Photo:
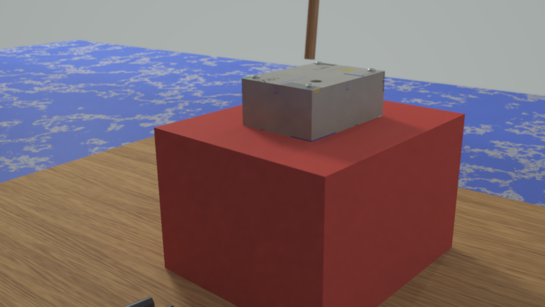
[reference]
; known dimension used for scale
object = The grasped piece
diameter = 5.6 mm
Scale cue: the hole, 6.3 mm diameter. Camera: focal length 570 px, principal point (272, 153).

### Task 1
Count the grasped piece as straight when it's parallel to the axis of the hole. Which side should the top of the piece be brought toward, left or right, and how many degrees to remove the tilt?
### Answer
Left, 4°
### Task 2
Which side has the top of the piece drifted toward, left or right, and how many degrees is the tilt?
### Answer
Right, 4°
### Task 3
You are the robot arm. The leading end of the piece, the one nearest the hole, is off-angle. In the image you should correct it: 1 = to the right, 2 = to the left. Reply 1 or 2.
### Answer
1
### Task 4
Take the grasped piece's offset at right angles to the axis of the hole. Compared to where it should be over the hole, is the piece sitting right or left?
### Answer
left
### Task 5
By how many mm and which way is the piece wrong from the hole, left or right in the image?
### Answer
4 mm left
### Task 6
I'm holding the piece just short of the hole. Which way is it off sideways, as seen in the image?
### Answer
Left.
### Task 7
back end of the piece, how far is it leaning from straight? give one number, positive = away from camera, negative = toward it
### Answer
+11°
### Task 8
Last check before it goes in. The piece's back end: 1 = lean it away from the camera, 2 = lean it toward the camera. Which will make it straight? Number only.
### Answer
2
